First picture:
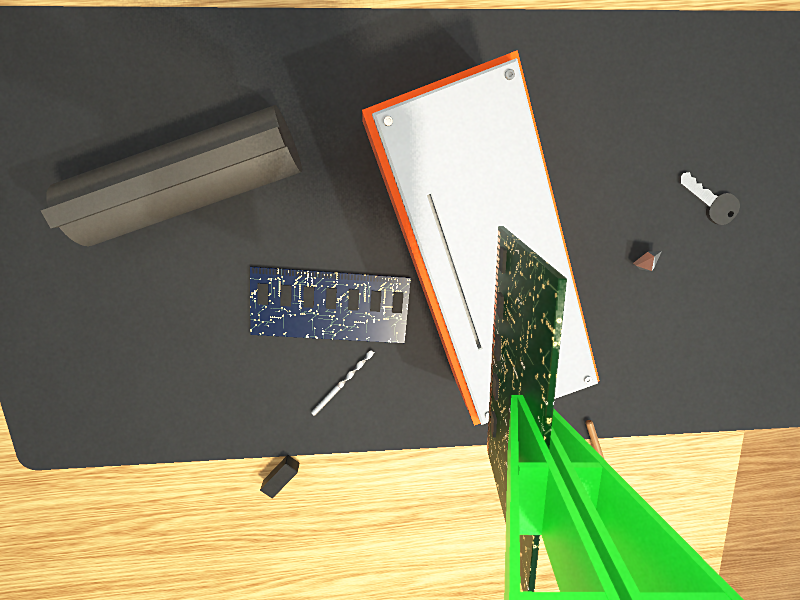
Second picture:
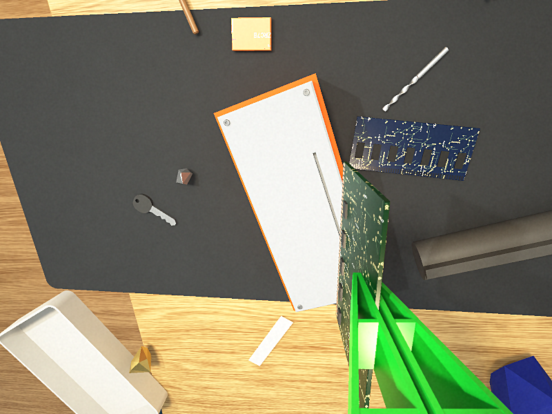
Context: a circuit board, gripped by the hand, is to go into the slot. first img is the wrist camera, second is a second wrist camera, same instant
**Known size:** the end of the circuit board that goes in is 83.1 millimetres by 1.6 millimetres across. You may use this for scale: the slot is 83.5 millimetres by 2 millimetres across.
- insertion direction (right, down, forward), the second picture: [0.11, -0.36, 0.92]
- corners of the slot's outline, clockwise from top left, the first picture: (427, 198), (431, 196), (480, 345), (477, 346)

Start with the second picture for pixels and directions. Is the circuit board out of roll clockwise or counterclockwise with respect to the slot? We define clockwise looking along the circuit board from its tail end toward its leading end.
clockwise

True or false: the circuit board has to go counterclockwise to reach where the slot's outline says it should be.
True.

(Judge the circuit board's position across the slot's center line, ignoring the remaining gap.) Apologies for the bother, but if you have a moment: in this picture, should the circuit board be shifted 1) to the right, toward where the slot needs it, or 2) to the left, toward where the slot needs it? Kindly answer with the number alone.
2

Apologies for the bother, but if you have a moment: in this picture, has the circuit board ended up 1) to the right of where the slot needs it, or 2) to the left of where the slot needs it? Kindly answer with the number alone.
1

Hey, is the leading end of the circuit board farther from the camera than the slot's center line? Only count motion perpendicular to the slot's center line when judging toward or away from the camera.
no
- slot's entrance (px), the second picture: (331, 207)
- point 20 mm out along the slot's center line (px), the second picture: (332, 217)
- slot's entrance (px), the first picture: (455, 275)
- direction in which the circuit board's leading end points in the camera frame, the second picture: [0.02, -0.33, 0.94]
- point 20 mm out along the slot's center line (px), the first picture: (464, 285)
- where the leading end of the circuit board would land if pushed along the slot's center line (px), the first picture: (454, 291)
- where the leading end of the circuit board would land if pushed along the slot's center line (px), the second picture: (333, 196)
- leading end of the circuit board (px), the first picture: (494, 347)
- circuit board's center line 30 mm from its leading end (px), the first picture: (512, 390)
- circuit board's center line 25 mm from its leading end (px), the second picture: (350, 268)
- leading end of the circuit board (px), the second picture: (340, 244)

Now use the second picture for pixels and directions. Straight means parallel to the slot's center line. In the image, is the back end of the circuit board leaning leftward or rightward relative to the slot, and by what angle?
Rightward, 6°

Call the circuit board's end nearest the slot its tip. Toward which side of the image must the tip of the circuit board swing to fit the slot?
Right
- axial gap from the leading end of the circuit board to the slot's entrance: 75 mm
